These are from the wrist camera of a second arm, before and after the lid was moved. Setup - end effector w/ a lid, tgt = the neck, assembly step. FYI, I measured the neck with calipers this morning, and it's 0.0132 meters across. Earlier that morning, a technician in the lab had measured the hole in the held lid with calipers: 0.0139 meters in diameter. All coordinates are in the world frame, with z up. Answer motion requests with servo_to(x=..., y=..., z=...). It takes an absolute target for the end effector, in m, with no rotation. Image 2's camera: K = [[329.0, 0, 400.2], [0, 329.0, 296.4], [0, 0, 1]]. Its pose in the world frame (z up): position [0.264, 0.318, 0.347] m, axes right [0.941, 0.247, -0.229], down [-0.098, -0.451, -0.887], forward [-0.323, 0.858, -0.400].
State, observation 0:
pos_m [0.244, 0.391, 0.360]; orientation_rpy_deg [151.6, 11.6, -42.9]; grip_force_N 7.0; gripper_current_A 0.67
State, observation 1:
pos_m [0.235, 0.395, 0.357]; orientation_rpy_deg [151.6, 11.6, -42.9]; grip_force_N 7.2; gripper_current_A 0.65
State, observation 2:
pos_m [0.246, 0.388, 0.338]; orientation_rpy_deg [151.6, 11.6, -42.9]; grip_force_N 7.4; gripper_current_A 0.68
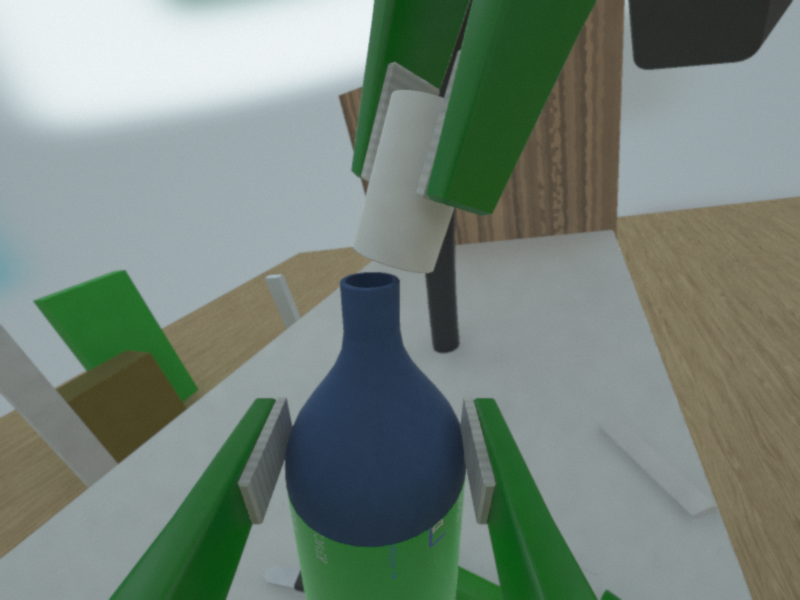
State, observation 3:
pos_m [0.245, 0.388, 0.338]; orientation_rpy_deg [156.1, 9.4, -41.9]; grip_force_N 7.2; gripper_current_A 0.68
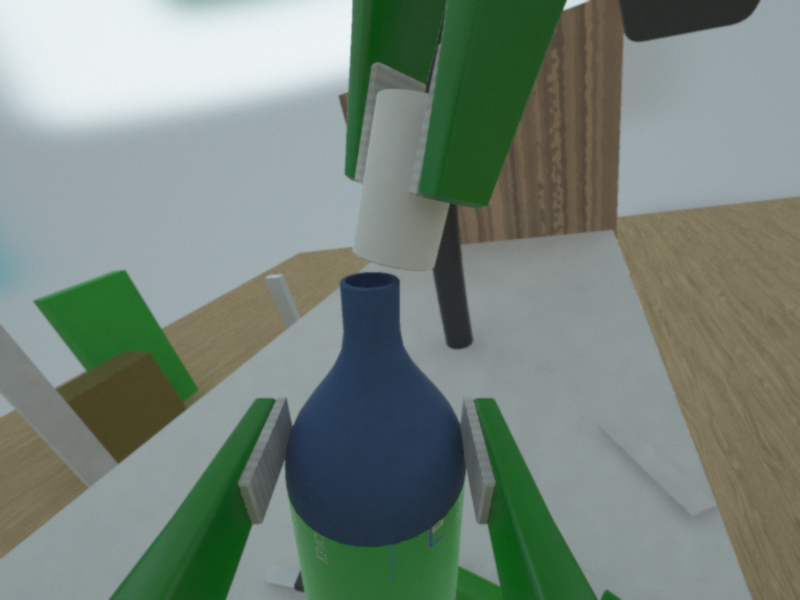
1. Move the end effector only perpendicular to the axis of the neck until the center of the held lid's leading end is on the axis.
servo_to(x=0.241, y=0.384, z=0.339)
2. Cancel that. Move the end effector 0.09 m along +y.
servo_to(x=0.245, y=0.478, z=0.338)
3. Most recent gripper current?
0.68 A
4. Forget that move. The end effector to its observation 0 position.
servo_to(x=0.244, y=0.391, z=0.360)
